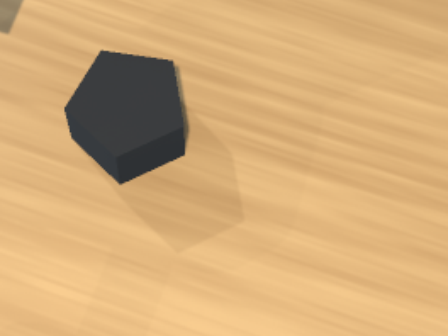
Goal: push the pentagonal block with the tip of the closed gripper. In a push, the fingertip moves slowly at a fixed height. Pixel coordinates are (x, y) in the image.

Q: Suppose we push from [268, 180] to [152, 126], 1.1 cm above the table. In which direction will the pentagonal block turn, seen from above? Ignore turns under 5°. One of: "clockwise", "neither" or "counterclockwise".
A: neither
